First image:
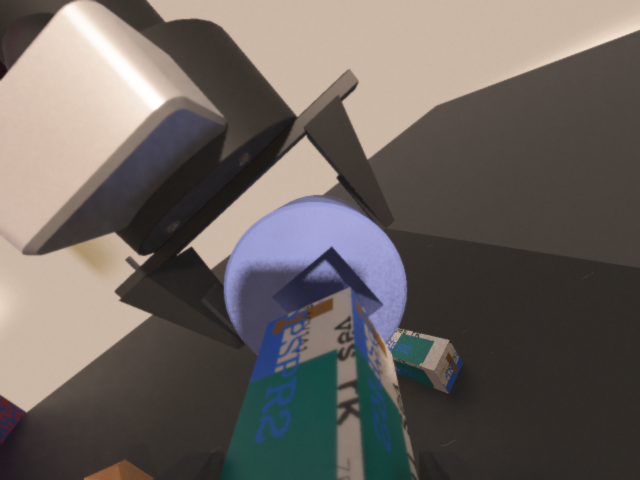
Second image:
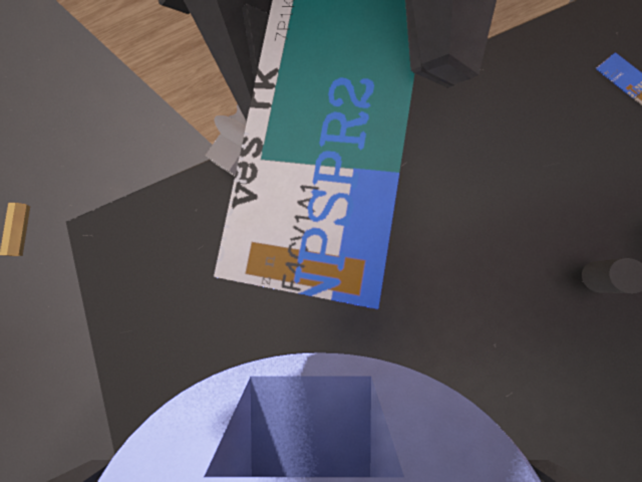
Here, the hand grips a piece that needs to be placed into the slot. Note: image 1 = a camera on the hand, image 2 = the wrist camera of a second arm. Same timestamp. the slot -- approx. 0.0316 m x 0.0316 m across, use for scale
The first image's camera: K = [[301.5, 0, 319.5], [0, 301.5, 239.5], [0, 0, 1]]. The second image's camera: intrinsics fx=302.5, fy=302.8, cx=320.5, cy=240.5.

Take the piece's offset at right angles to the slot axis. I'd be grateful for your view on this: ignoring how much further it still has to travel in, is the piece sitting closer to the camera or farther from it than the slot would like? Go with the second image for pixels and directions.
farther
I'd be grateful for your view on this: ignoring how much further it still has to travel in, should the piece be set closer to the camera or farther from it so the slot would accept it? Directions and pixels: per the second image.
closer
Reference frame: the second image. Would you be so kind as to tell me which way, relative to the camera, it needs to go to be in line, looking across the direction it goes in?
Toward the camera
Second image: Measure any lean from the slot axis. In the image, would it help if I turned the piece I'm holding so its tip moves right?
Yes
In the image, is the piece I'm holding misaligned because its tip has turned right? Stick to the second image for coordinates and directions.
No
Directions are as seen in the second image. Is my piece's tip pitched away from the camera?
No.
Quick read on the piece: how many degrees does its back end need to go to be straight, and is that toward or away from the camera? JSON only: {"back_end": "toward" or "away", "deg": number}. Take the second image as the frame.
{"back_end": "toward", "deg": 9}
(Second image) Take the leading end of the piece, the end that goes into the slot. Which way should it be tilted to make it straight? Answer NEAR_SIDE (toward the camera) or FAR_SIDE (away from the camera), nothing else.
FAR_SIDE
